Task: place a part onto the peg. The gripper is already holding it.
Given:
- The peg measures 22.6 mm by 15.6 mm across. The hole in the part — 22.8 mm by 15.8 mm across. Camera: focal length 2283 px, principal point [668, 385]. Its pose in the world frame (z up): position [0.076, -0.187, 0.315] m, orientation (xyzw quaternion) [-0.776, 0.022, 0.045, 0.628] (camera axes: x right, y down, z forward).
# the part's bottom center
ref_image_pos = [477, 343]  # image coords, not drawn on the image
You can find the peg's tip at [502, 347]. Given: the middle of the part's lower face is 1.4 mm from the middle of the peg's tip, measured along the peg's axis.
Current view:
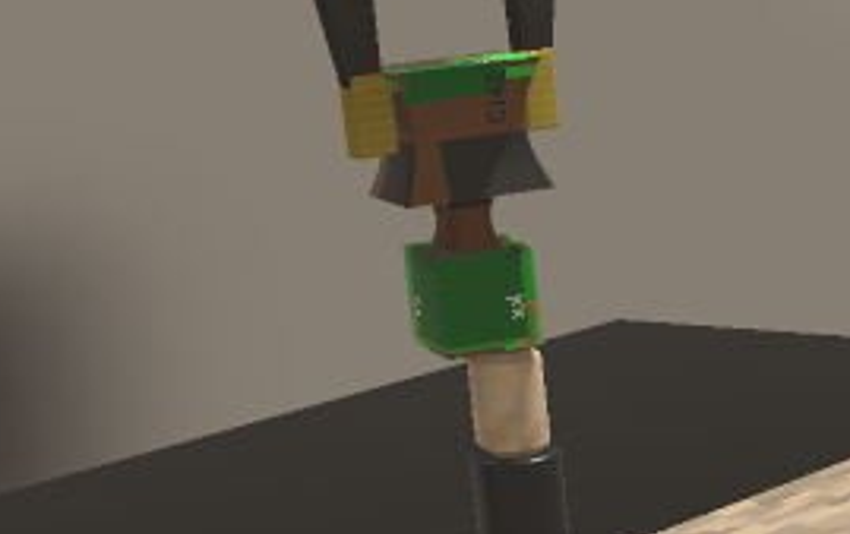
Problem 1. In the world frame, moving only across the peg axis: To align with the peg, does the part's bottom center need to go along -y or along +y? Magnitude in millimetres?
Can't tell exactly from this view: probably between 12.0 mm -y and 3.0 mm +y. A closer look or another angle would help.

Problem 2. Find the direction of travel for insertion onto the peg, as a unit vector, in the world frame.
[0.00, 0.00, -1.00]

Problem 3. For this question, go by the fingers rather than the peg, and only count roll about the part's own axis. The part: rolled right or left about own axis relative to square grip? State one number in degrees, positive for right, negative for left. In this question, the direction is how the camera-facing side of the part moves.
-17

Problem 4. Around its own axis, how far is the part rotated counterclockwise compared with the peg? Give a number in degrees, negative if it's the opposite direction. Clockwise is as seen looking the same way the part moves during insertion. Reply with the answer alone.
+2

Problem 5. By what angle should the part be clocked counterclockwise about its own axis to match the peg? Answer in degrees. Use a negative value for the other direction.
-2

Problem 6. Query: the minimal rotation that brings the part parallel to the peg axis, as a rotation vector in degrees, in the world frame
[0, 0, 0]

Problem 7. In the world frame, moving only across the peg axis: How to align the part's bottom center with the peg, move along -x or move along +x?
+x

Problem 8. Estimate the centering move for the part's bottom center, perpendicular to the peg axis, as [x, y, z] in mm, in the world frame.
[5.6, -0.3, 0.0]

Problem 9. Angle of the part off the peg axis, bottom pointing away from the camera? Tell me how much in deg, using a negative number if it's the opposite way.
0

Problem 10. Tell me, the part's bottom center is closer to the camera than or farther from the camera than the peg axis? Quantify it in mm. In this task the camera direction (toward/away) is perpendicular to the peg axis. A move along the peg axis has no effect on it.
Hard to tell from this view: probably between 12.0 mm closer and 5.0 mm farther. A closer look or another angle would help.

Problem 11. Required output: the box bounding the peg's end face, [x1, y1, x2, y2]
[474, 340, 530, 354]

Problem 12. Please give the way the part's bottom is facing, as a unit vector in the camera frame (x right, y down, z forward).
[0.10, 0.97, 0.21]

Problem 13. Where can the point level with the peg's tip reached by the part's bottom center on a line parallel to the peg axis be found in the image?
[478, 349]
